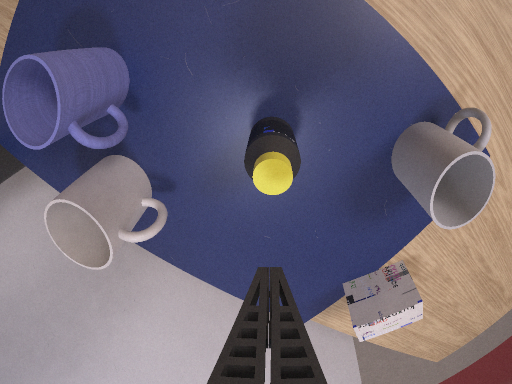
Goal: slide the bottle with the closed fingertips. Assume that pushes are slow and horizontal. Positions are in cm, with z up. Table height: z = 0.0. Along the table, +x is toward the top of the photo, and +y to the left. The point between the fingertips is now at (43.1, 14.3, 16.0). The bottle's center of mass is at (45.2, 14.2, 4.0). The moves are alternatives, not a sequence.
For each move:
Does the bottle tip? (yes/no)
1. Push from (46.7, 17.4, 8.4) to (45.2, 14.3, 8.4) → yes
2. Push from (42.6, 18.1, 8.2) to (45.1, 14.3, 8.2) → yes
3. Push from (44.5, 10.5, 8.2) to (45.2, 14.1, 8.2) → yes
